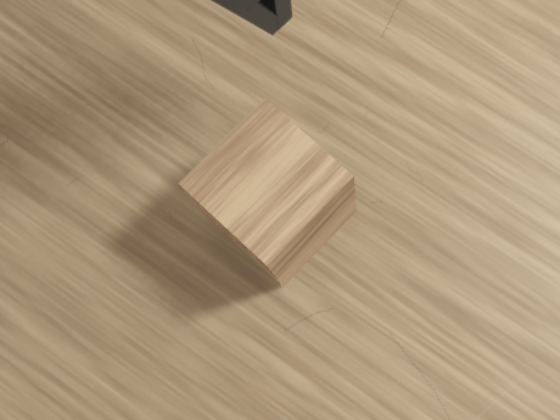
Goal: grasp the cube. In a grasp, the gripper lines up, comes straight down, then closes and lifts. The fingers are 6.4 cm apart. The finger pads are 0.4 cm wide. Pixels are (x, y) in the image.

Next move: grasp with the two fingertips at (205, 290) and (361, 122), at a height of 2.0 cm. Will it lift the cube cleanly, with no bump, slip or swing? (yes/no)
yes
